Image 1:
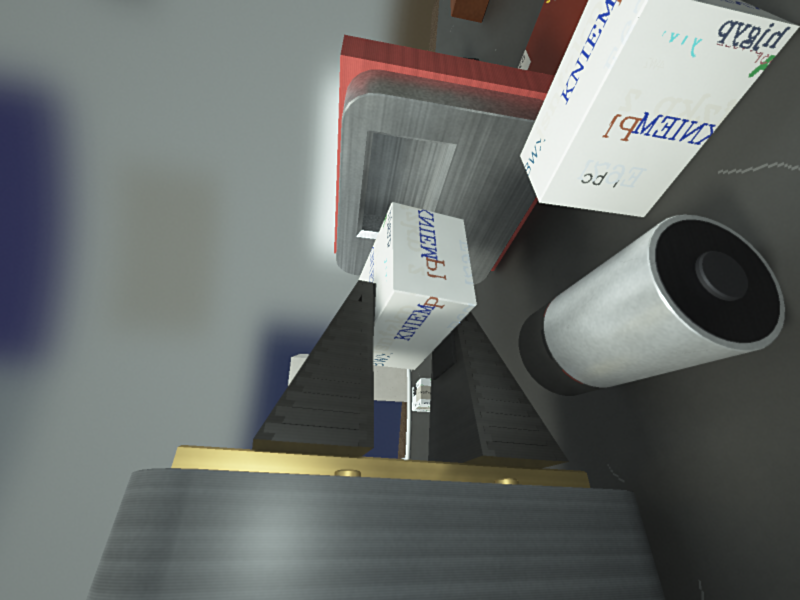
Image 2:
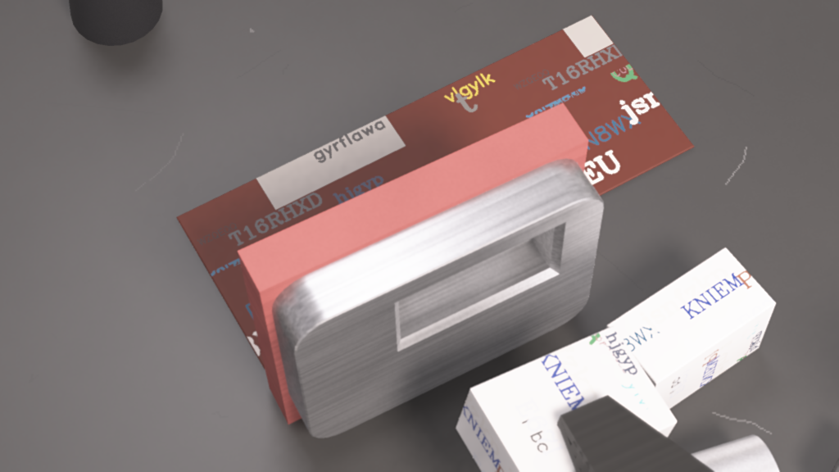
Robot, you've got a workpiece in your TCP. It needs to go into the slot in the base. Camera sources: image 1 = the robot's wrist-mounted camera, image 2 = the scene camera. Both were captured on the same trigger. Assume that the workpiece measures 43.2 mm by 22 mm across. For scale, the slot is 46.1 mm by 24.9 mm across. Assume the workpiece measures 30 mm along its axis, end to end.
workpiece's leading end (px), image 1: (403, 256)
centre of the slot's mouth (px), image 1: (400, 196)
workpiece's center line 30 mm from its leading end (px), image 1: (406, 337)
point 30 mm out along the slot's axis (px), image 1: (399, 260)
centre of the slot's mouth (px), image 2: (480, 287)
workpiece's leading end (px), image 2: (534, 376)
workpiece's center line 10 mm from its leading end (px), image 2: (554, 408)
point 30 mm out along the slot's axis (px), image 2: (536, 379)
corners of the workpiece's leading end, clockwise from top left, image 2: (469, 388), (613, 325), (593, 365), (455, 427)
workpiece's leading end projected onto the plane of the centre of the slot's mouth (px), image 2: (481, 289)
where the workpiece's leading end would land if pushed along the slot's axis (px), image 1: (403, 196)

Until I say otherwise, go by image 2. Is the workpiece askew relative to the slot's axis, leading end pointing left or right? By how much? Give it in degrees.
left, 1 degree

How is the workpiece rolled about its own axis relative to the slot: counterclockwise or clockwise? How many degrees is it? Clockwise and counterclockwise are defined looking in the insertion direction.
clockwise, 10 degrees

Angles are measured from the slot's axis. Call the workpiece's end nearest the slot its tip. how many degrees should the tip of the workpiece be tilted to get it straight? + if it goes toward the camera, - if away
-2°

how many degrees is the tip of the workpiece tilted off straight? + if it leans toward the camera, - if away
+2°

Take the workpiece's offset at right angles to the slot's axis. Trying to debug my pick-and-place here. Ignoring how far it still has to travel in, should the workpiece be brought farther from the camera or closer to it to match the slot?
Closer
